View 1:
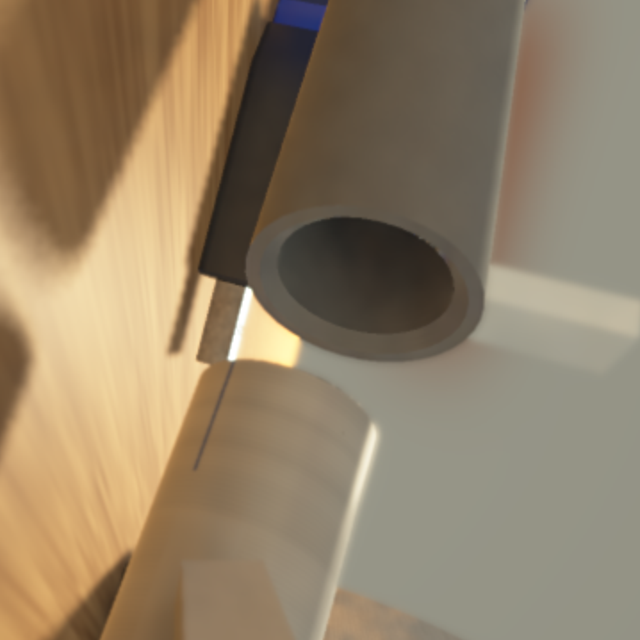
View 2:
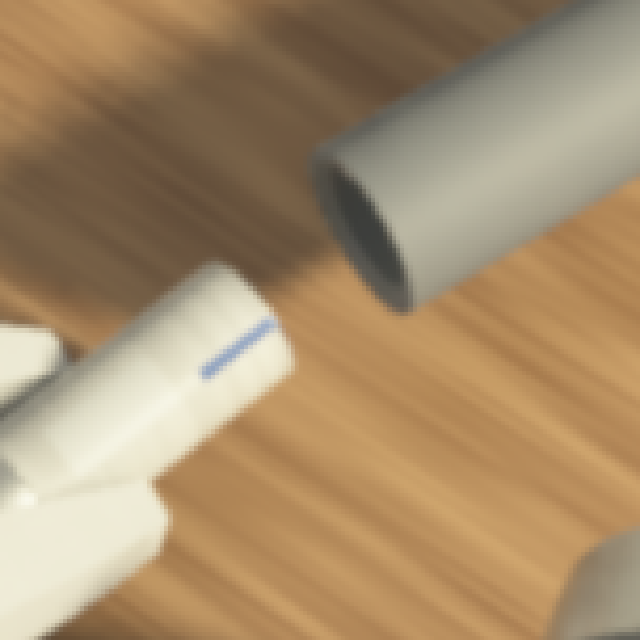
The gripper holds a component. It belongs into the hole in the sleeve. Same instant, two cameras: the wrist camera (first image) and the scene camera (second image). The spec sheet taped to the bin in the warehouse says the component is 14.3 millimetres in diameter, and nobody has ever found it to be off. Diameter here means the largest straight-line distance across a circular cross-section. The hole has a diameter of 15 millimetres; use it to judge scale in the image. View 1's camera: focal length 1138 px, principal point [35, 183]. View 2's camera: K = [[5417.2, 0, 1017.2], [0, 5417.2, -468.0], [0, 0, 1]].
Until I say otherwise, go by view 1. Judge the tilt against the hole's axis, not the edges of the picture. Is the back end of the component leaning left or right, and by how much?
Left, 3°

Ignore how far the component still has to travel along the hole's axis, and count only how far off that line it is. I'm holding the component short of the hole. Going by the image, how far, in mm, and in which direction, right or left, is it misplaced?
4 mm, left

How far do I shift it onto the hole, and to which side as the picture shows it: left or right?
4 mm to the right

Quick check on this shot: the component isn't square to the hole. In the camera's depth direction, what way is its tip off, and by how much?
Toward the camera, 7°

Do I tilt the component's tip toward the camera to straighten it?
No.

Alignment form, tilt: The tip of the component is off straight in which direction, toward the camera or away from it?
The tip is off straight by 7° toward the camera.
